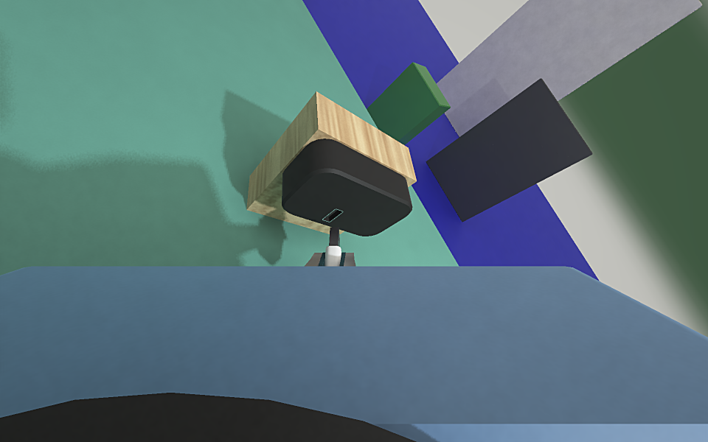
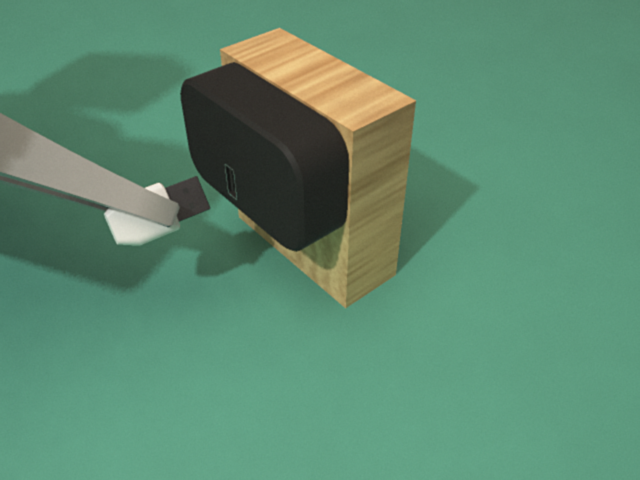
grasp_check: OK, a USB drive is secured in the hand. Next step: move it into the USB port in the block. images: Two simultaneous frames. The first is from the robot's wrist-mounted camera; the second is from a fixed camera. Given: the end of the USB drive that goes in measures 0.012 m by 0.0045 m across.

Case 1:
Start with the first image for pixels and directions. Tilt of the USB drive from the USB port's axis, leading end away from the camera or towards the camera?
away
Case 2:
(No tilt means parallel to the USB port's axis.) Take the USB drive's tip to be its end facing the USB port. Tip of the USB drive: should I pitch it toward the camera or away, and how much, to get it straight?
Toward, 3.7°
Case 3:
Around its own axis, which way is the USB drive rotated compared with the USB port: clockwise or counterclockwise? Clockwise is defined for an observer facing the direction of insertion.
counterclockwise
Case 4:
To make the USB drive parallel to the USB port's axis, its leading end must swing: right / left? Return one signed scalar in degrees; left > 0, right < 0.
5.9
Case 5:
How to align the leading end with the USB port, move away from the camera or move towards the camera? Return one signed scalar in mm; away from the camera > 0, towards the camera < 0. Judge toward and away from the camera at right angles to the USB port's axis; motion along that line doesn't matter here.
0.9
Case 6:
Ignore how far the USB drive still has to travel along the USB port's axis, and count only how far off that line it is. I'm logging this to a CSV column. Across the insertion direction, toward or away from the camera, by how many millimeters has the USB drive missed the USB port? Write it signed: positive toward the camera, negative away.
0.9
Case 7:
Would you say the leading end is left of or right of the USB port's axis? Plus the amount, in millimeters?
0.7 mm right
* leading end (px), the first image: (335, 233)
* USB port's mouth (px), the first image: (332, 215)
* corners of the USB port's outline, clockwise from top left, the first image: (322, 219), (335, 209), (343, 211), (329, 221)
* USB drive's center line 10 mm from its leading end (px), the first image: (334, 249)
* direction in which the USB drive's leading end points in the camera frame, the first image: [0.00, -0.83, 0.56]
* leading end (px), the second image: (202, 192)
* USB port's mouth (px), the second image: (231, 182)
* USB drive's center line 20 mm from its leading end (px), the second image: (146, 214)
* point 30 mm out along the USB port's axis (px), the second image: (154, 218)
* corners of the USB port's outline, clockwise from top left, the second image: (225, 164), (233, 170), (236, 199), (228, 192)
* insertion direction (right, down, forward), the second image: [0.76, -0.44, 0.47]
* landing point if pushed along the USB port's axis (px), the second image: (230, 179)
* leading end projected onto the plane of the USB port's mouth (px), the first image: (333, 214)
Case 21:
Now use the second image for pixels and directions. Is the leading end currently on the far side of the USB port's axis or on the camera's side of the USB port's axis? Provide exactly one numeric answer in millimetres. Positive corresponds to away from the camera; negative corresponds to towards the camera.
-0.7
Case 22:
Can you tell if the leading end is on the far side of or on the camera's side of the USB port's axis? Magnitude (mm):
0.7 mm to the camera's side
